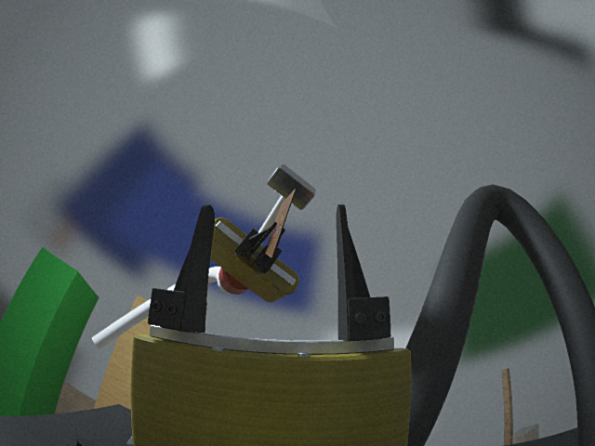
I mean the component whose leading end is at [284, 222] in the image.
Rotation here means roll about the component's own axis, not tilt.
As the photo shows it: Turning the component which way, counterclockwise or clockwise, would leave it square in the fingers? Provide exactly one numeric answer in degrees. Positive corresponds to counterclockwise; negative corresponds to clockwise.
-18.7
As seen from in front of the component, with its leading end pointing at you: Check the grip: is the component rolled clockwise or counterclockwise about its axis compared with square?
counterclockwise
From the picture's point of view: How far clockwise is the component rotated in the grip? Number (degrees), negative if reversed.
-18.7
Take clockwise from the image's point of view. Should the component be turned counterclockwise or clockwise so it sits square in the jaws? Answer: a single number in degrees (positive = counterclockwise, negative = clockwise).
-18.7
